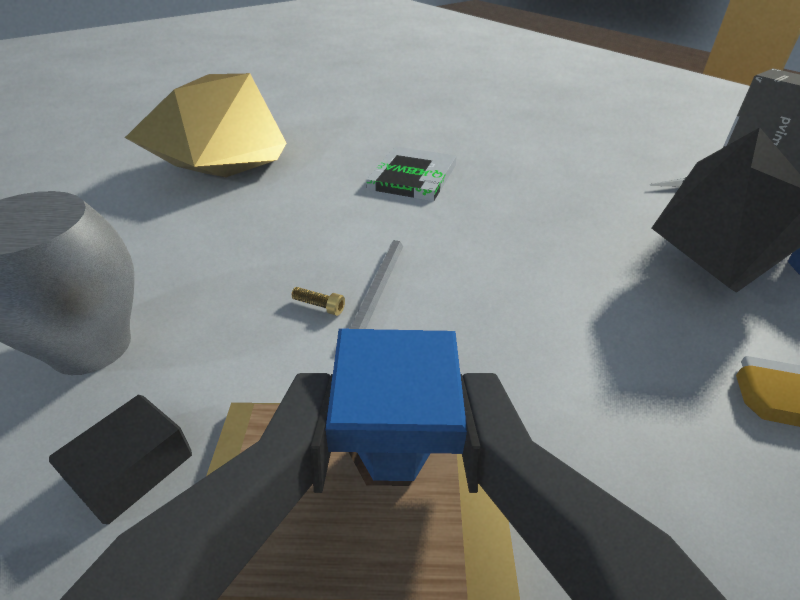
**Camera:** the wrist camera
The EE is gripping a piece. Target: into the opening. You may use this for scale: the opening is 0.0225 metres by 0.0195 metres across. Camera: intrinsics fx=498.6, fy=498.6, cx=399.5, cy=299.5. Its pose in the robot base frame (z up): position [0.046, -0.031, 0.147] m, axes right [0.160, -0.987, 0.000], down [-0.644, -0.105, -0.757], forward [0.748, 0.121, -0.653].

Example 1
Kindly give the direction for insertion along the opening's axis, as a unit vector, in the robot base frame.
[0.00, 0.00, -1.00]

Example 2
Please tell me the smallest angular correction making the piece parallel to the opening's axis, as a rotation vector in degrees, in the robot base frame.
[-2, 1, 0]

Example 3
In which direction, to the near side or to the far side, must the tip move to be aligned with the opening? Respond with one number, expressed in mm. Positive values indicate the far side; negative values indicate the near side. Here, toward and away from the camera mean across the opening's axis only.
0.2

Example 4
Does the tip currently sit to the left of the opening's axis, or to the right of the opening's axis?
right

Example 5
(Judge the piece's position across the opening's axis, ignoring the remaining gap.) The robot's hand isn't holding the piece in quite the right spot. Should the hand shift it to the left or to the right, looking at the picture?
It should shift it to the left.

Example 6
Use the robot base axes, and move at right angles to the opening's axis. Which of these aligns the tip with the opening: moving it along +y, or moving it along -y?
+y

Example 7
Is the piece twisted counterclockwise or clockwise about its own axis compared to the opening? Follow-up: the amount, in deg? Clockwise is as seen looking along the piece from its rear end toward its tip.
counterclockwise, 1.1 degrees

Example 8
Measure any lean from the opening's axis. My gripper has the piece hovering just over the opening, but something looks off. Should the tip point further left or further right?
Further right.

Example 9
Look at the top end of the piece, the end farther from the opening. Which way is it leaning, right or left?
Right

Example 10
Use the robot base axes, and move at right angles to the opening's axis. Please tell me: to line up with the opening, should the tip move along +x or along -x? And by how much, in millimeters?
-x, 0.1 mm

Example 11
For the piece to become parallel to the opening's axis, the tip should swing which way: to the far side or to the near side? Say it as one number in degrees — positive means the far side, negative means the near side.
-1.3
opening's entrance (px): (389,452)
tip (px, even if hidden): (394,450)
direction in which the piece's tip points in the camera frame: [-0.03, 0.74, 0.67]
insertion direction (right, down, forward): [0.00, 0.76, 0.65]
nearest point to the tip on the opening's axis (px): (388,449)
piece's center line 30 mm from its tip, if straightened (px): (393,378)
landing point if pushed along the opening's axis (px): (394,453)
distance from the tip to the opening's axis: 1.4 mm
